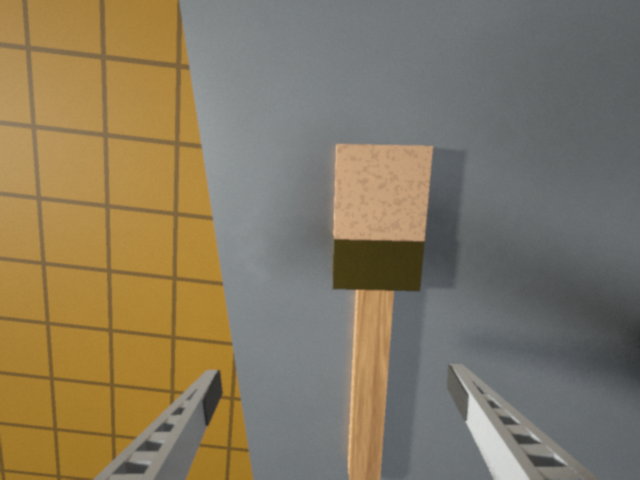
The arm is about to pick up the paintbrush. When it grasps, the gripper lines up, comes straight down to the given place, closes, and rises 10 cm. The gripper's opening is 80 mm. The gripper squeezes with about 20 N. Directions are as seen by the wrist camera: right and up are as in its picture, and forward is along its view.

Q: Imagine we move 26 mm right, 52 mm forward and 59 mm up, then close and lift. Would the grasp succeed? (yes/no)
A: yes

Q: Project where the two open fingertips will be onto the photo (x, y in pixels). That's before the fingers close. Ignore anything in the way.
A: (301, 224) and (460, 218)

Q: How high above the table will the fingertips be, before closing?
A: 5 mm

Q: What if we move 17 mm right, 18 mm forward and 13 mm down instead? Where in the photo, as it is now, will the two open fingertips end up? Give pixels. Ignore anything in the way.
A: (274, 395) and (472, 391)

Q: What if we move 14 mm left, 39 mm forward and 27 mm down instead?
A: (214, 404) and (385, 400)

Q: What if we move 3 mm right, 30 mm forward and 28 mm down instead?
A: (247, 416) and (428, 412)

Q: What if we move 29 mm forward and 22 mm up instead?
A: (240, 304) and (423, 298)

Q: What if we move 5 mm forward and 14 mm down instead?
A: (225, 414) and (442, 410)

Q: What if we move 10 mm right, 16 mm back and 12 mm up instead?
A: (238, 362) and (497, 355)
